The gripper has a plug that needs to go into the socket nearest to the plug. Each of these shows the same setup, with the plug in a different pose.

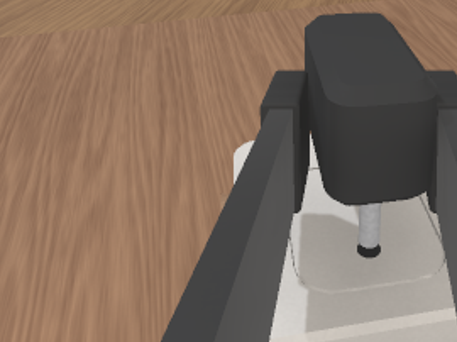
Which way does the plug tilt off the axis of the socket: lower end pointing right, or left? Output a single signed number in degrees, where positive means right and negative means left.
0

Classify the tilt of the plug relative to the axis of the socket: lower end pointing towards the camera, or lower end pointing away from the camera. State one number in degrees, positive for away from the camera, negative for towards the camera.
-1

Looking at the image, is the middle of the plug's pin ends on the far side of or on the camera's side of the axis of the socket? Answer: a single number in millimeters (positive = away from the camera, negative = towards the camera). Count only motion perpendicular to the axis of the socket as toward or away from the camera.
0.2

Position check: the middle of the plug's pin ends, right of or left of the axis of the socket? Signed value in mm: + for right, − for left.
0.0

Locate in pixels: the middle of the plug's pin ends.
[359, 211]

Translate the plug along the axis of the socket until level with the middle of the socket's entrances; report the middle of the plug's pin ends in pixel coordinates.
[359, 216]

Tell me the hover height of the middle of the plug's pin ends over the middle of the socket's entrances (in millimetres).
1.4 mm

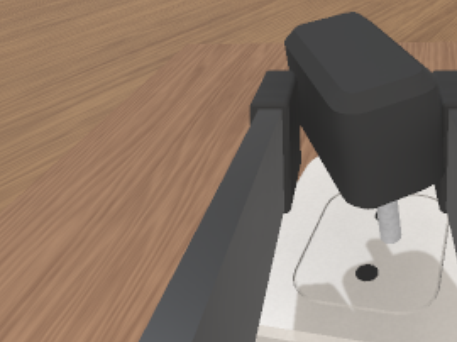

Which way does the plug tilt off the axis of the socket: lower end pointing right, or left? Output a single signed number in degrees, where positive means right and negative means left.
4

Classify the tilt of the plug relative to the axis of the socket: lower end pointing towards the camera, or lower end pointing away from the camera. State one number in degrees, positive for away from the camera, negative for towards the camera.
5

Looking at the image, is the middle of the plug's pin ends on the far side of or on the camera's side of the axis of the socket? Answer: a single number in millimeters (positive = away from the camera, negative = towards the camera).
-1.9

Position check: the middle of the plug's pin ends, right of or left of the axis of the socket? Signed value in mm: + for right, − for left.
-0.4

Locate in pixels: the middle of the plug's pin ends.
[372, 209]

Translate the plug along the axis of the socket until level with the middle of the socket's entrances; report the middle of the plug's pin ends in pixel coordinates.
[374, 248]

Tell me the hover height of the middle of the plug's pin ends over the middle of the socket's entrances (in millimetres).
9.8 mm

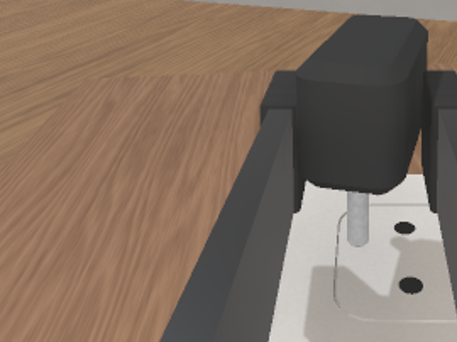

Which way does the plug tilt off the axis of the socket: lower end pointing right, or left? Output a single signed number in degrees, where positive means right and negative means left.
0

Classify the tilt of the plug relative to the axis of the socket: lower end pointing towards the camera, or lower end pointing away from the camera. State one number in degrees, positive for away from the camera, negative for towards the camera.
0

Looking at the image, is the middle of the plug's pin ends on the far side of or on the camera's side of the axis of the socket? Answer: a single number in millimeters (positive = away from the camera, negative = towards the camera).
0.3

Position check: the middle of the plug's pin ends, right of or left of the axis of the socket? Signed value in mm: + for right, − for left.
-8.4

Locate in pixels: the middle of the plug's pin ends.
[368, 214]

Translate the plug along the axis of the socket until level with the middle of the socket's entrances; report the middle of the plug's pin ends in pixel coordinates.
[368, 252]

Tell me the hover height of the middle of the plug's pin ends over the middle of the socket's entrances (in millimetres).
9.0 mm
